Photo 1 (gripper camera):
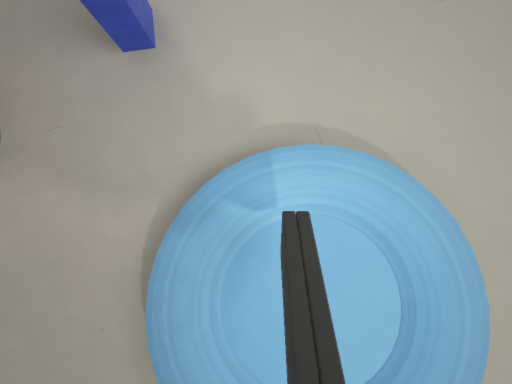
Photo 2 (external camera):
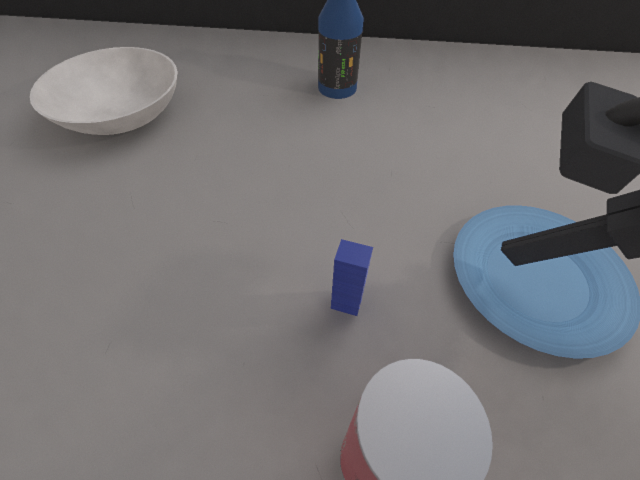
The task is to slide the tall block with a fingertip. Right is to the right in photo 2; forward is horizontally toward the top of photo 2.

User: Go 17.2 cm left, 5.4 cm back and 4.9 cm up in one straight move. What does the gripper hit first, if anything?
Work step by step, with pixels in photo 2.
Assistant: Path of the gripper's tip: (507, 254) to (307, 279)
Height above the table: 3.3 cm to 8.2 cm
After 13.2 cm, a finger hits the tall block at (367, 266).
Answer: The tall block
